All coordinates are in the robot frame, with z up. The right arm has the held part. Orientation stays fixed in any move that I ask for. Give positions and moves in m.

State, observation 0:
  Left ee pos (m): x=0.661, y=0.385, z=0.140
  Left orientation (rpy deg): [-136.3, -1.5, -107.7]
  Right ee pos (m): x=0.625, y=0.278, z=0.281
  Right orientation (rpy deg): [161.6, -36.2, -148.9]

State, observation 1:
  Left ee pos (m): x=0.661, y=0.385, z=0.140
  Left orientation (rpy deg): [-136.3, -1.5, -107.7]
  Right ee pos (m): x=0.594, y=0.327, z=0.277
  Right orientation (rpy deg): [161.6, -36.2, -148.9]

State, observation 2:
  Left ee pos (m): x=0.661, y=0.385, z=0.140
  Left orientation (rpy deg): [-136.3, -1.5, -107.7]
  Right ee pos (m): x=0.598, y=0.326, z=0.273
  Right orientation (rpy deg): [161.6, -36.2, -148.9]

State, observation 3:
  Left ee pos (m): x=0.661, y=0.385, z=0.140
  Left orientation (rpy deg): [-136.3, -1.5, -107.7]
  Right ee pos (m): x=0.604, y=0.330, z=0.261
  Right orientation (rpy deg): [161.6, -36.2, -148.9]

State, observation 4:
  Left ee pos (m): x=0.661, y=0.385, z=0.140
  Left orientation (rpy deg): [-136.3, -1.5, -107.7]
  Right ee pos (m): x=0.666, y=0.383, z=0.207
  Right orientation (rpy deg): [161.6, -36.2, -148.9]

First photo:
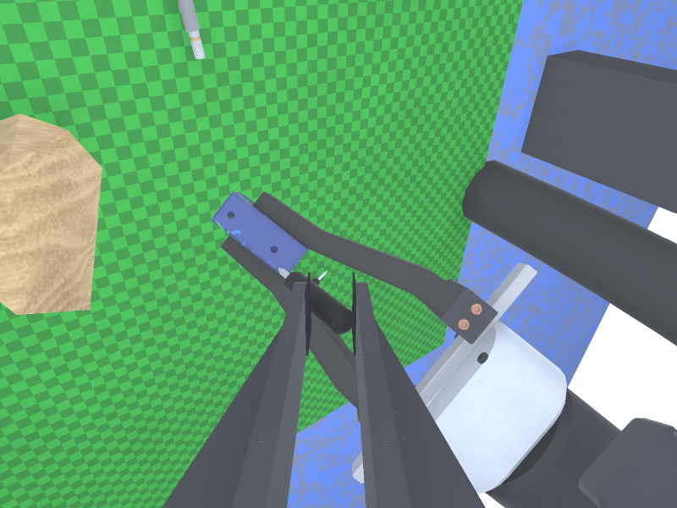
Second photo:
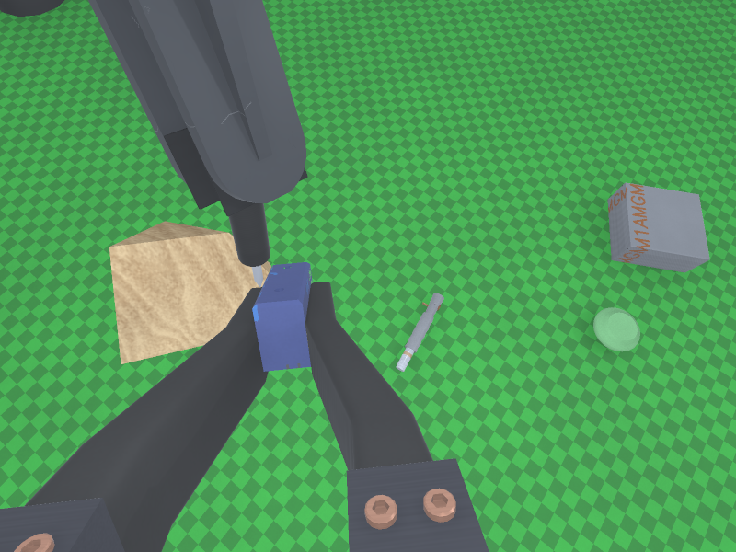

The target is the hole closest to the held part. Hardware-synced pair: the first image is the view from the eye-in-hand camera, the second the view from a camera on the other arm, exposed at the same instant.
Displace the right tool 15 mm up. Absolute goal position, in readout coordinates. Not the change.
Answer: x=0.666, y=0.383, z=0.222
